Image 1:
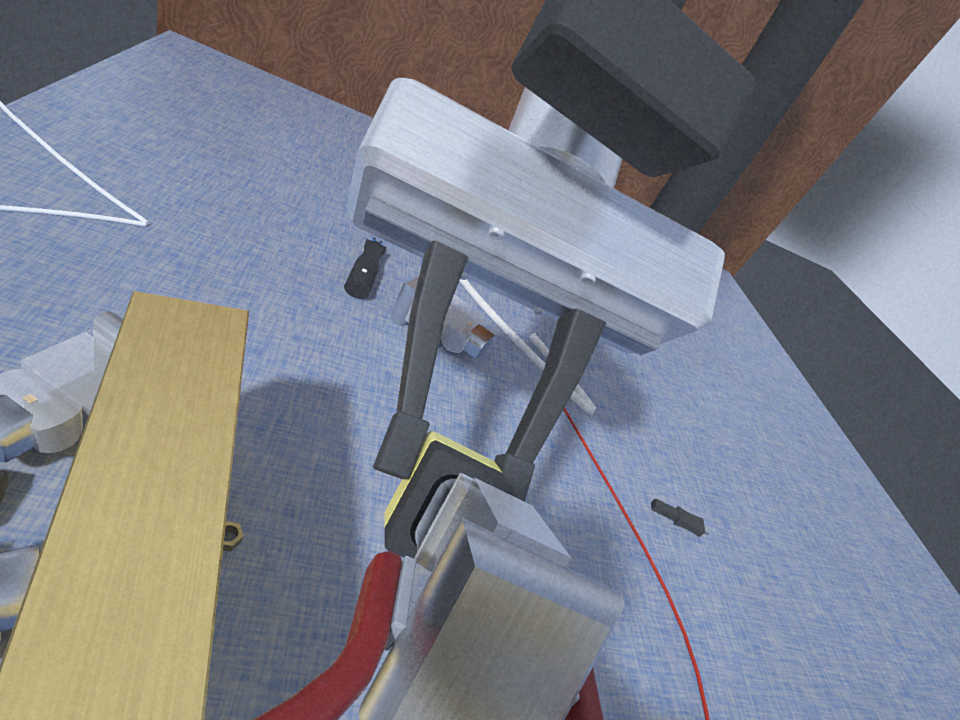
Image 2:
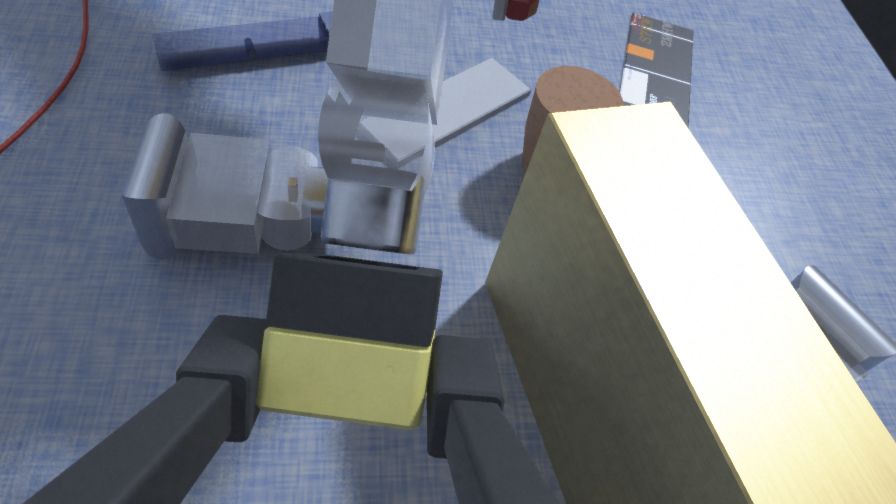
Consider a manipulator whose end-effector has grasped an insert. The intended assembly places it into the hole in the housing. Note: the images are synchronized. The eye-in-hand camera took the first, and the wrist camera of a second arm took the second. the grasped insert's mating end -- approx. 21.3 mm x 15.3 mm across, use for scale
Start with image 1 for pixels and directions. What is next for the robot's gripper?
It's lined up and straight, so slide it straight in.
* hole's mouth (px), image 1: (449, 516)
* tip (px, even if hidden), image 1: (451, 517)
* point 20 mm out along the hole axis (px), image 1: (459, 548)
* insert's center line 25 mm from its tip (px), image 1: (465, 559)
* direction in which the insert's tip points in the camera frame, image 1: [-0.17, -0.09, 0.98]
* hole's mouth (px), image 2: (369, 262)
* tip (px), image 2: (370, 249)
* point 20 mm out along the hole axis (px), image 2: (383, 149)
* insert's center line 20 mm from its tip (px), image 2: (385, 134)
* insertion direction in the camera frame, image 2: [-0.13, 0.99, 0.00]
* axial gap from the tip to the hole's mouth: 2.4 mm
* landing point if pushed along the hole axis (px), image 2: (368, 262)
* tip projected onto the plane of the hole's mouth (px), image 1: (450, 514)
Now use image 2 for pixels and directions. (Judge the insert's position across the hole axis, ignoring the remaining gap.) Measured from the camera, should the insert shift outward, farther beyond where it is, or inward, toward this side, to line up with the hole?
Outward
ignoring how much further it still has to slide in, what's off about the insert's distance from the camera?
it's too close
